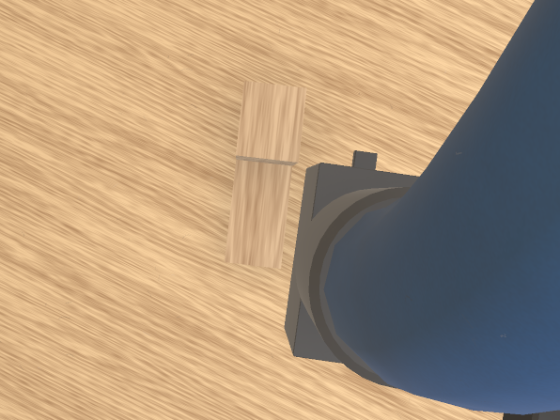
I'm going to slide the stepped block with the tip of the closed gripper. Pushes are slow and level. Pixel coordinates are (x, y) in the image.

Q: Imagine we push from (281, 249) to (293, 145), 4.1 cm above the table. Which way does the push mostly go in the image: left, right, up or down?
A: up

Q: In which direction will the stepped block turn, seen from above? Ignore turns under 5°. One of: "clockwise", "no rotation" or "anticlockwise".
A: anticlockwise
